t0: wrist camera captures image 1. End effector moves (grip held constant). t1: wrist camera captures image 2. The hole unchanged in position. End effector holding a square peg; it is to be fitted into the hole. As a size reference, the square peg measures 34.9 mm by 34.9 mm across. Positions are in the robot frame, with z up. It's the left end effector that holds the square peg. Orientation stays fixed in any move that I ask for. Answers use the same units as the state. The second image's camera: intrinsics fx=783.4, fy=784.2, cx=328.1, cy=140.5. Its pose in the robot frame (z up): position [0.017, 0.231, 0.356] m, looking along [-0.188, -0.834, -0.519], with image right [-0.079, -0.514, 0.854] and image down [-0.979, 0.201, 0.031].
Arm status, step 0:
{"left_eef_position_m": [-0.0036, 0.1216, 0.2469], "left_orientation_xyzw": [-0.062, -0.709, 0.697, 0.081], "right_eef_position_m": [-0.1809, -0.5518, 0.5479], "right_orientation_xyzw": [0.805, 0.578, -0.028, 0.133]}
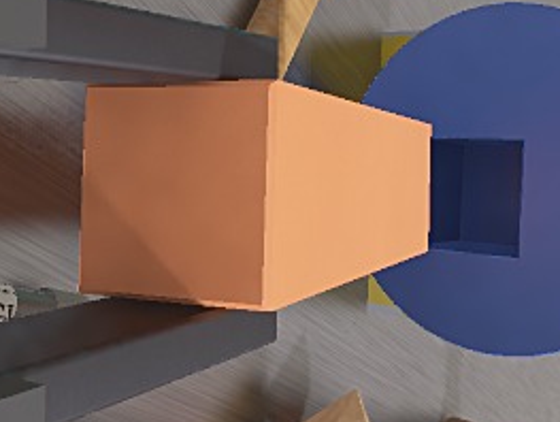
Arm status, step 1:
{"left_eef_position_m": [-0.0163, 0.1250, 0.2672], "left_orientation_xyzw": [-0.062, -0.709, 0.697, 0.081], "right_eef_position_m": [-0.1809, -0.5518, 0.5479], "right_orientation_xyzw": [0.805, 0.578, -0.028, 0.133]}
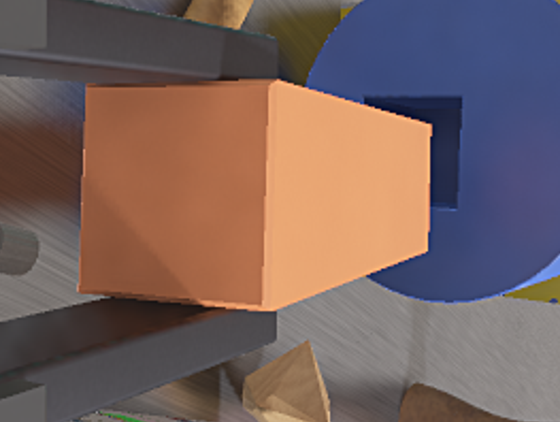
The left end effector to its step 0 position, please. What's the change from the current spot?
[0.0127, -0.0034, -0.0203]
